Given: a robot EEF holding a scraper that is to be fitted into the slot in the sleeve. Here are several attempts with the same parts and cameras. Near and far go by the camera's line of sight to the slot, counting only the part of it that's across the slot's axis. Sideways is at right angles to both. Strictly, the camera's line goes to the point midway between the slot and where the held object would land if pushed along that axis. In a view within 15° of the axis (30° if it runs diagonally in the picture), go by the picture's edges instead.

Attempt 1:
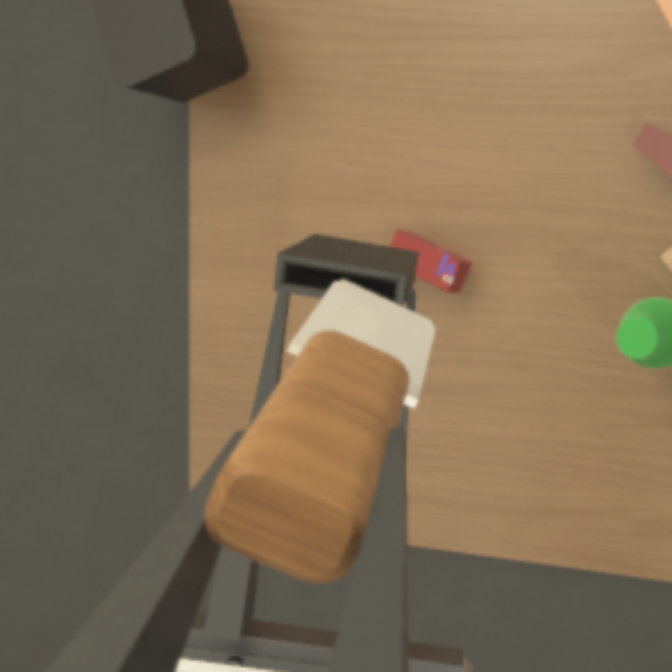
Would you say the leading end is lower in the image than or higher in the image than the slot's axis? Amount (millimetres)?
1.5 mm lower
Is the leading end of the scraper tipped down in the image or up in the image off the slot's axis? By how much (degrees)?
5 degrees up
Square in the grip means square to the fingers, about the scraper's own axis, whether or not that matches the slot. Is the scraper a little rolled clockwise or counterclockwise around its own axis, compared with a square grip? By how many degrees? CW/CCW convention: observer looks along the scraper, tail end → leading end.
26 degrees clockwise
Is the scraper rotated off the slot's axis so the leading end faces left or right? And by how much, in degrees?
2 degrees right
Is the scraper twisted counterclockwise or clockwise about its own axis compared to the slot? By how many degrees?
16 degrees clockwise
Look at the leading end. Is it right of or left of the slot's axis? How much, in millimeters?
14.6 mm right

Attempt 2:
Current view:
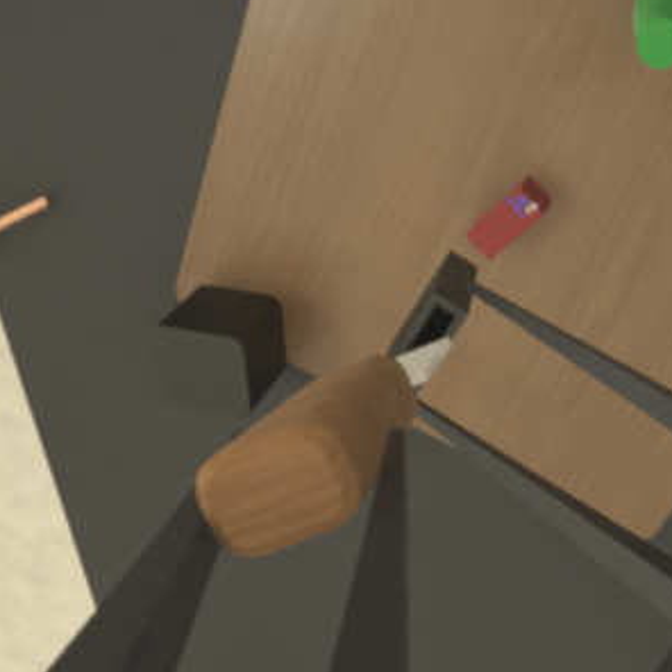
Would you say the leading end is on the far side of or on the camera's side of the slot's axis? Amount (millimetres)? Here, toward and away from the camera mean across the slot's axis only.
0.7 mm to the camera's side
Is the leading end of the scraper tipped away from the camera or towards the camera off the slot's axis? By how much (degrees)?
5 degrees away
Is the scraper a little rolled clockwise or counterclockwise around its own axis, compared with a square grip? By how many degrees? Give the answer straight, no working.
21 degrees counterclockwise
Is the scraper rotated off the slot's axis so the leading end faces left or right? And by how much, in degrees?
4 degrees right
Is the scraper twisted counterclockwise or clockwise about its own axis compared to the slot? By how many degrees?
35 degrees clockwise
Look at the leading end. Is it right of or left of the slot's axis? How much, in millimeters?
2.7 mm left

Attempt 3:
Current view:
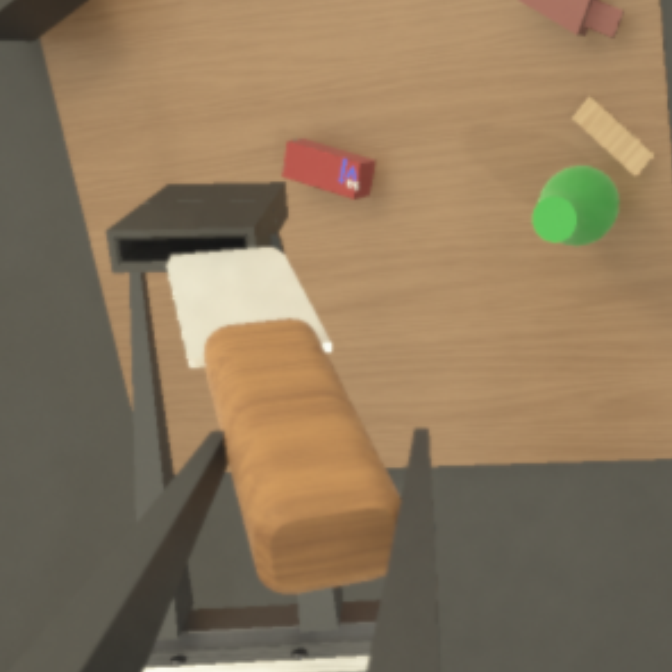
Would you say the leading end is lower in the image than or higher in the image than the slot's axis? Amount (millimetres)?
0.5 mm higher
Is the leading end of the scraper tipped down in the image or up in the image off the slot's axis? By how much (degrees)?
6 degrees up
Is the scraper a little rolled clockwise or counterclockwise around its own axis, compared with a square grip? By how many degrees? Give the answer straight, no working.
1 degree clockwise
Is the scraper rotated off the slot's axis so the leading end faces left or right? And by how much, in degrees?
14 degrees left
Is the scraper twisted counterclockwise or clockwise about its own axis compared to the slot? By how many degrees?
0 degrees
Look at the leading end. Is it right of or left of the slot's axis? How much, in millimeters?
10.5 mm right

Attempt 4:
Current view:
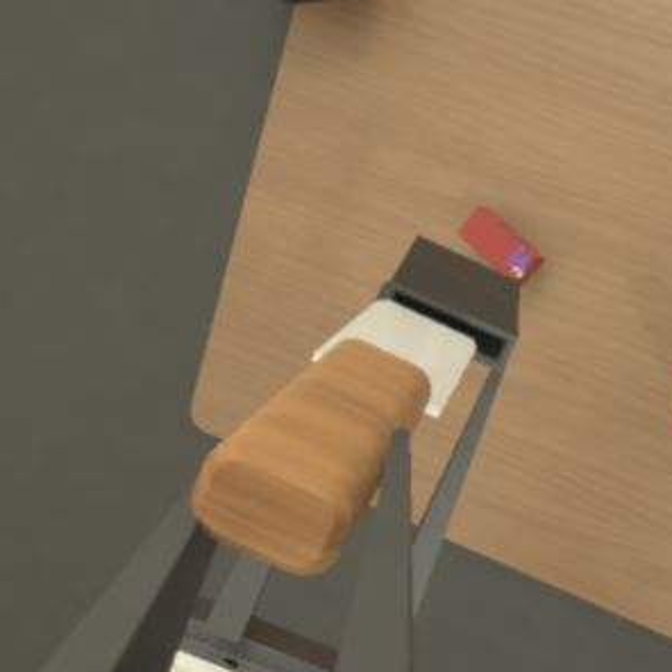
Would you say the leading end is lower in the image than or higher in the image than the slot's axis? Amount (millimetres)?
2.2 mm higher
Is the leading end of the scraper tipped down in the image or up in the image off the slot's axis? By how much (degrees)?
2 degrees down
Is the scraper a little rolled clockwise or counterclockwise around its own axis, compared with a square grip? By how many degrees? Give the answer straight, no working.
25 degrees clockwise
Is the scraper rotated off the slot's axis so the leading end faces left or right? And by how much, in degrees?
4 degrees right
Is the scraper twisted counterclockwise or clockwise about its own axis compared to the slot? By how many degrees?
0 degrees
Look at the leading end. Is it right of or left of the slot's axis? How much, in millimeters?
3.9 mm left

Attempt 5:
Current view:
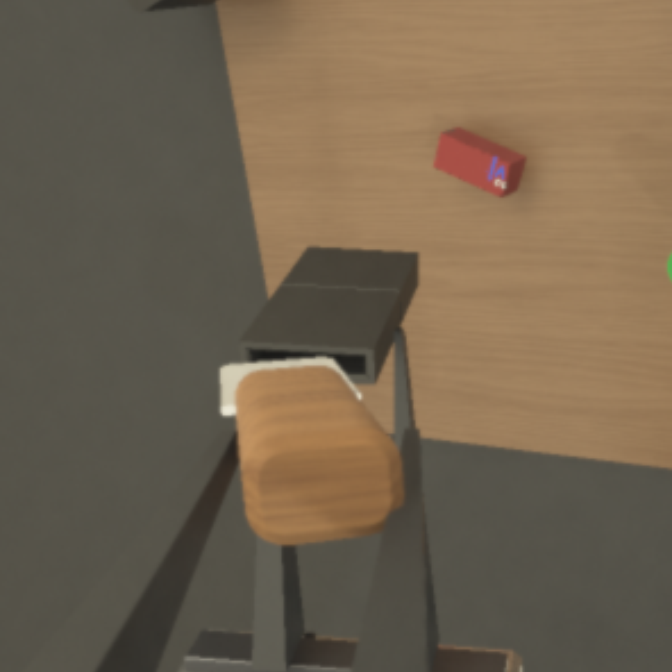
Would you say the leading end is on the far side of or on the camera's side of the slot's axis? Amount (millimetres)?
0.8 mm to the camera's side
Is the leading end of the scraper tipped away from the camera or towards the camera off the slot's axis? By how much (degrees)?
26 degrees away
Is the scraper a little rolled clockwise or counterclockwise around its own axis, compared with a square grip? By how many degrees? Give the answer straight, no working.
2 degrees counterclockwise
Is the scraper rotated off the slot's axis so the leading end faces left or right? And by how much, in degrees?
7 degrees left
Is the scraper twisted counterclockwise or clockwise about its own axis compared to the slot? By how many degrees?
3 degrees counterclockwise
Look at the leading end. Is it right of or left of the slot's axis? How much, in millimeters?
6.6 mm left

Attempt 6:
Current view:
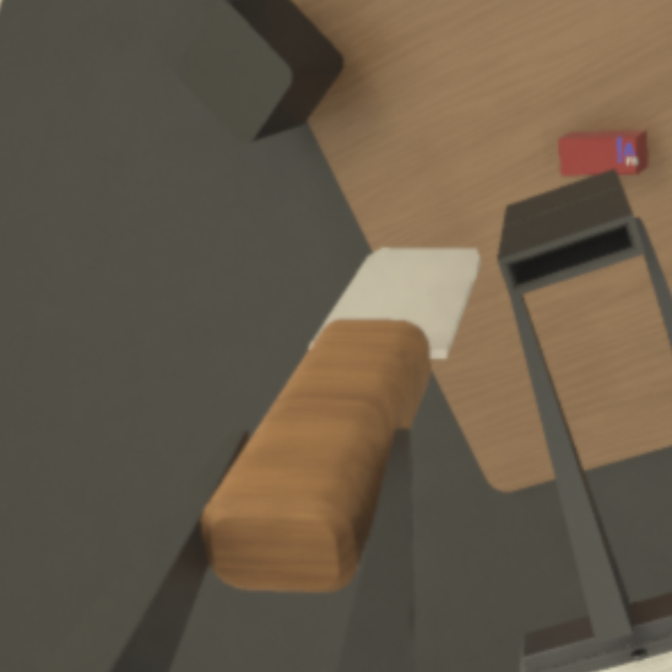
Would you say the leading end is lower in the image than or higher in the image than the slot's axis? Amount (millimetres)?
2.1 mm higher
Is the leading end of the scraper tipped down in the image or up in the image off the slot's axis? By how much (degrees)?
5 degrees up
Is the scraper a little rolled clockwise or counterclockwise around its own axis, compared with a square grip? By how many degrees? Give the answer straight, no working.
0 degrees
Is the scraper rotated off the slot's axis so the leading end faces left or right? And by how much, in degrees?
4 degrees right
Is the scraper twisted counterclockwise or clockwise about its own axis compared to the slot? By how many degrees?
18 degrees clockwise
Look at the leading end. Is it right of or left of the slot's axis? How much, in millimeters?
34.0 mm left
